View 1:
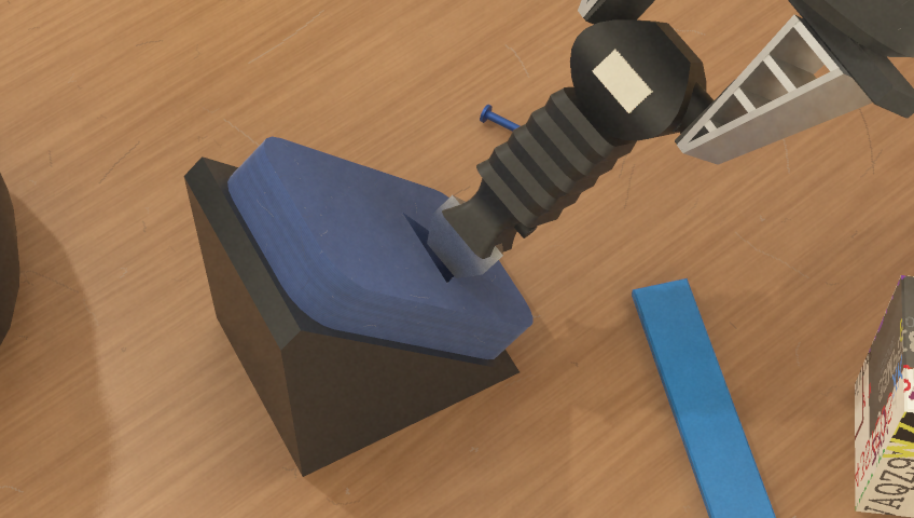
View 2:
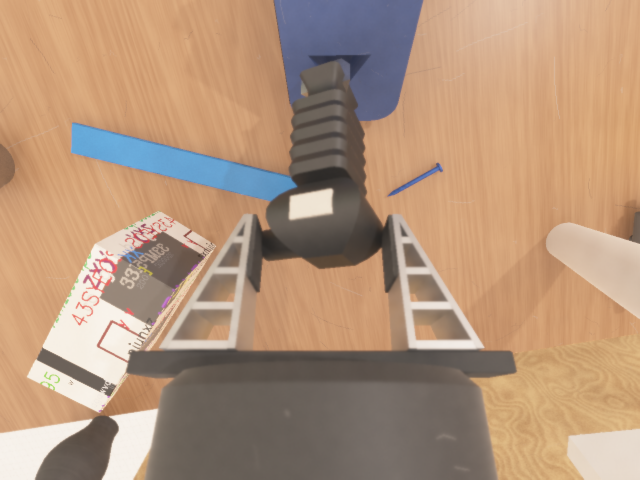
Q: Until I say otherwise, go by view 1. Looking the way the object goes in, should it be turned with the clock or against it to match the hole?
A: With it
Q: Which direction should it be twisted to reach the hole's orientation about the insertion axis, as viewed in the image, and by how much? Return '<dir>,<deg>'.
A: clockwise,21
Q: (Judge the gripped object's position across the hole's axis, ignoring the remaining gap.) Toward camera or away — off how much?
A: 3 mm toward the camera.
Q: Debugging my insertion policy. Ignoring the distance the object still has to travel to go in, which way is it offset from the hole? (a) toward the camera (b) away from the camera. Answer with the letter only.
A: a
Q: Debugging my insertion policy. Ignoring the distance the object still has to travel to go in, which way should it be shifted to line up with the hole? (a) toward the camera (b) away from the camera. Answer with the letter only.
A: b
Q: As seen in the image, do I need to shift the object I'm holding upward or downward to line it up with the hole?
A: upward
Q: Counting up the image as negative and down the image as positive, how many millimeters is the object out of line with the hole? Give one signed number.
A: +3 mm
